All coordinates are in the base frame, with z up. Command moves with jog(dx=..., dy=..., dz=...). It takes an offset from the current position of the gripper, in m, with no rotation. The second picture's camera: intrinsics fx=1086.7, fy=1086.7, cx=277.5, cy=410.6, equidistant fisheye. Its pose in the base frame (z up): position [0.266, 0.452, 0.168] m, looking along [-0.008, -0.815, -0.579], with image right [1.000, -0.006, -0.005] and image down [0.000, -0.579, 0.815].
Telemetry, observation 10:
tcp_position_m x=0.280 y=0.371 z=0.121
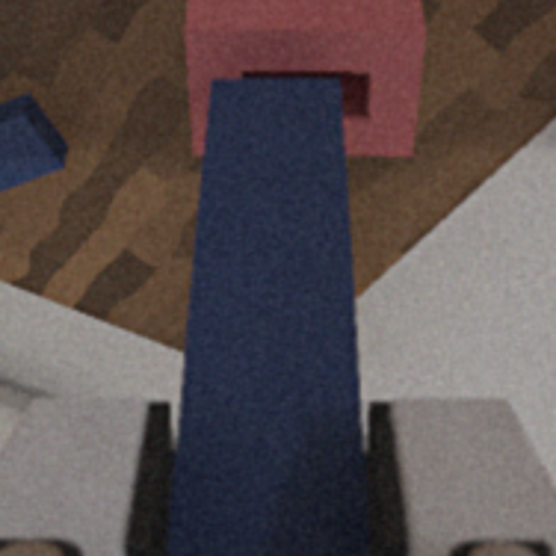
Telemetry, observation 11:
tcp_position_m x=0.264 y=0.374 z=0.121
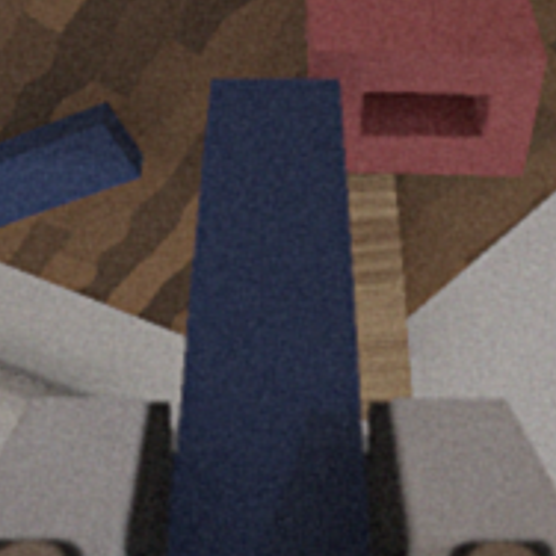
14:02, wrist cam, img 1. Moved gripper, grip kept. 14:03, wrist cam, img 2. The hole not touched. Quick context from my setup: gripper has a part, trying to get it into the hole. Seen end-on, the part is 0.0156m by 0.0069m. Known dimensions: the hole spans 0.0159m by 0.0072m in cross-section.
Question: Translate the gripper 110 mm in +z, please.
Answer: jog(dx=0.000, dy=0.000, dz=0.110)
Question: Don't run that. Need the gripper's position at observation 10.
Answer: x=0.280 y=0.371 z=0.121
